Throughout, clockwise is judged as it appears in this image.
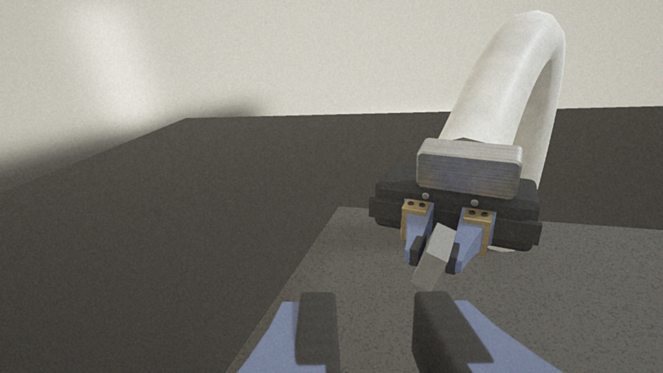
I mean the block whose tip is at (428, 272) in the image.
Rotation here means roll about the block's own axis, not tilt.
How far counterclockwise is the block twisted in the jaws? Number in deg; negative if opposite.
-18

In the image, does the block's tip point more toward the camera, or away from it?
toward

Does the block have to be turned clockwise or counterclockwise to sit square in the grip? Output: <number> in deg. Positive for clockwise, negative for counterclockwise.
-18
